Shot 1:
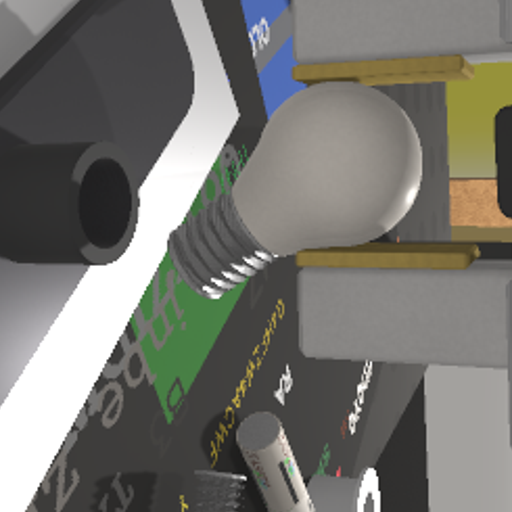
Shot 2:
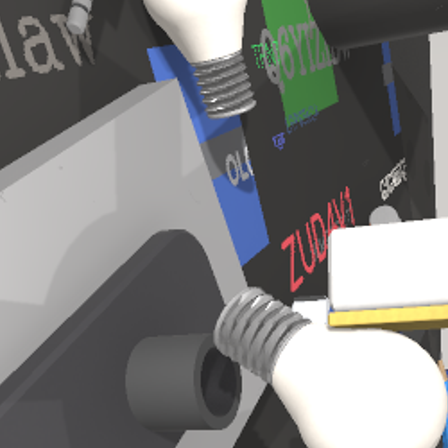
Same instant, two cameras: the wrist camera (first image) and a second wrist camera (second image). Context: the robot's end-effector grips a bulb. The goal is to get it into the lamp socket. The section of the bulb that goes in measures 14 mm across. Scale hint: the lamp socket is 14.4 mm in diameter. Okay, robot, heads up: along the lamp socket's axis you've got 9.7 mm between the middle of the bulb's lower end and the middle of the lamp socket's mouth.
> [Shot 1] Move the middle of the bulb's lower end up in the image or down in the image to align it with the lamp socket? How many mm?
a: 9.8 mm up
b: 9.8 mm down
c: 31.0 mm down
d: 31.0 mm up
a
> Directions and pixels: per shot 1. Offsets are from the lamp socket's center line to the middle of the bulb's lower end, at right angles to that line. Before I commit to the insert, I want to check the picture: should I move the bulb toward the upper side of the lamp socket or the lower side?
Move it toward the upper side in the picture.
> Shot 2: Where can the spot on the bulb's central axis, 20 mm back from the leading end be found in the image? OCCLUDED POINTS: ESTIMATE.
[324, 374]
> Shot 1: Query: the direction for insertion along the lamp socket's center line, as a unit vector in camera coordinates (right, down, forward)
[-0.95, 0.02, 0.31]
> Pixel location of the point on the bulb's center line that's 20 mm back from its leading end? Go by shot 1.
[289, 198]
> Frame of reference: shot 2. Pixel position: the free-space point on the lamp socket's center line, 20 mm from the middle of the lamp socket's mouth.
[312, 378]
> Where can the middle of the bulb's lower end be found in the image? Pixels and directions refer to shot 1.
[193, 265]
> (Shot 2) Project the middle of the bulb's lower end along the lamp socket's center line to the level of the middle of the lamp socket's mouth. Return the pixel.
[191, 322]
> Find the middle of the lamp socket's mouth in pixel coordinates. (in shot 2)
[219, 381]
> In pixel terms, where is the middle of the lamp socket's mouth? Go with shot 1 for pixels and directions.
[106, 203]
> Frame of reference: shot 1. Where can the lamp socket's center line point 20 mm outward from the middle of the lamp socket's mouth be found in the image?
[222, 202]
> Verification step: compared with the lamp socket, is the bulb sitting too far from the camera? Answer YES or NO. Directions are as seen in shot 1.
YES
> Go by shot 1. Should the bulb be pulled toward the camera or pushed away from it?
pulled
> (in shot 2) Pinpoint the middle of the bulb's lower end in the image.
[238, 318]
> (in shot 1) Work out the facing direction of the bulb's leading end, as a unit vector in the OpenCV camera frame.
[-0.80, 0.56, 0.23]
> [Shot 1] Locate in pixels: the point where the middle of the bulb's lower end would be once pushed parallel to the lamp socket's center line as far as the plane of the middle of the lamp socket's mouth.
[142, 264]
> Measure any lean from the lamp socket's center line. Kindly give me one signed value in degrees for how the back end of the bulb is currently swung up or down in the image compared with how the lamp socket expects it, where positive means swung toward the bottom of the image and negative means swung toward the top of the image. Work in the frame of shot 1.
-33°
